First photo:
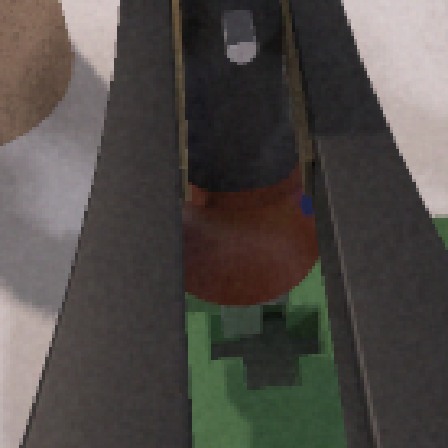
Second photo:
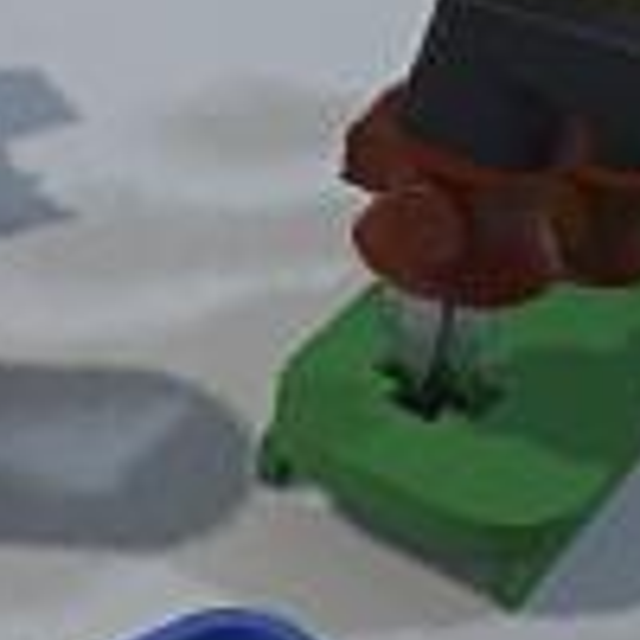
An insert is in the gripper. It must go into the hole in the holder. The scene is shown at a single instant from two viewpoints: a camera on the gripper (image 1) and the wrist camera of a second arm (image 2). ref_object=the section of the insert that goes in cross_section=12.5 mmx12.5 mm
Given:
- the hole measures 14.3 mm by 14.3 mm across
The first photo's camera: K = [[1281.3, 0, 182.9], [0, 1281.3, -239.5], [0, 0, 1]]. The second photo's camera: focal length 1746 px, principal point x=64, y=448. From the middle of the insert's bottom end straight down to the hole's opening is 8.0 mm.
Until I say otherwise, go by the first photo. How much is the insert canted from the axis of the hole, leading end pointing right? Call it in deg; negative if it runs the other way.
0.6
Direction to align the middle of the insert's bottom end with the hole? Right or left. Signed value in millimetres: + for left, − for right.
-3.7
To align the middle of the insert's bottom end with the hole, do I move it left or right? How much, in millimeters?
Right, 3.7 mm
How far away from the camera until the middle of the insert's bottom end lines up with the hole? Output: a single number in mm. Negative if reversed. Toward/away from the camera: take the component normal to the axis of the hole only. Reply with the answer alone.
0.4
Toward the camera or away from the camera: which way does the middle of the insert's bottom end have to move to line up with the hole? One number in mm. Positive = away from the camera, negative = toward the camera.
0.4
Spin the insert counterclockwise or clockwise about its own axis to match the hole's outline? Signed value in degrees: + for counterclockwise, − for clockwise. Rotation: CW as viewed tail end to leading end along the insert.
-2.6
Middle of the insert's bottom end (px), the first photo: x=236, y=292
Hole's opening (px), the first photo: x=266, y=331
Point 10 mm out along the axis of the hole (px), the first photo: x=266, y=280
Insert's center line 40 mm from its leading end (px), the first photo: x=230, y=53
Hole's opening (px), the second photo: x=437, y=379
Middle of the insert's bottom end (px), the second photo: x=434, y=342
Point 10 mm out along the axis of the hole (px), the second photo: x=452, y=314
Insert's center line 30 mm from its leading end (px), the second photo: x=482, y=121
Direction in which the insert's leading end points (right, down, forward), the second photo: [-0.03, 0.74, 0.68]
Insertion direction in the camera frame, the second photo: [-0.03, 0.74, 0.67]
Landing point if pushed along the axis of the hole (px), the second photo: x=422, y=395
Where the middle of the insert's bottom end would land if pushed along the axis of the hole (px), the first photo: x=236, y=333
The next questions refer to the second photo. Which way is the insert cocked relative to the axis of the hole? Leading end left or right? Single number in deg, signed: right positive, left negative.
0.0
